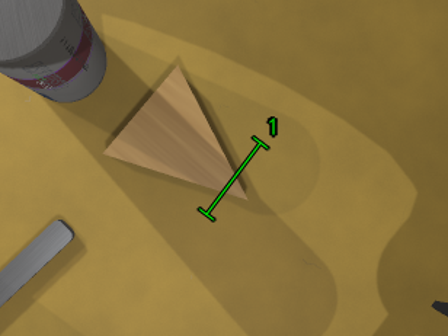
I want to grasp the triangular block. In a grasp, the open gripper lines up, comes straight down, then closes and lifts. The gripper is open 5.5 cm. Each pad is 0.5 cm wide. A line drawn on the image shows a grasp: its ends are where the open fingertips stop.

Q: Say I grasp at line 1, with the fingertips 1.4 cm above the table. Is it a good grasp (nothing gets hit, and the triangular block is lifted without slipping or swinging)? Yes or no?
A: Yes
